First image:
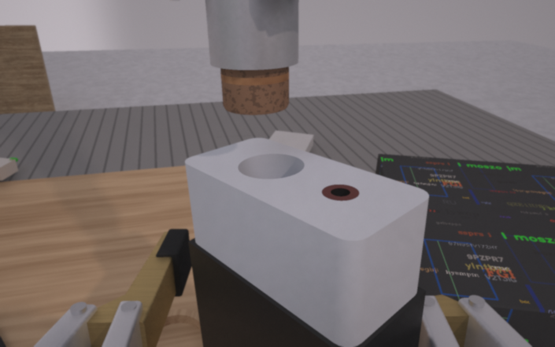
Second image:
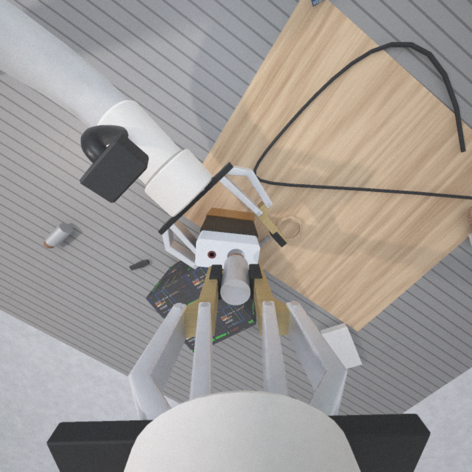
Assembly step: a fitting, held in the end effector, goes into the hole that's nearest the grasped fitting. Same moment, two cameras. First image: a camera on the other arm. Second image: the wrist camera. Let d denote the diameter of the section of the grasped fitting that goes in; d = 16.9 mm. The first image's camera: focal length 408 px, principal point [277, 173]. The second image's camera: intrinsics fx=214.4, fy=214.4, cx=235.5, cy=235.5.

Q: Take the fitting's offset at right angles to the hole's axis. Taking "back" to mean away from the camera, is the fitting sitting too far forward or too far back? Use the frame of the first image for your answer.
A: too far forward

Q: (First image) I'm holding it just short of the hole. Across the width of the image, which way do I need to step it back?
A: To the right.

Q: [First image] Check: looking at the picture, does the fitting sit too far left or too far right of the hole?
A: Too far left

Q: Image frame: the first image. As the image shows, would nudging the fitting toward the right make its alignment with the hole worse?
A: No
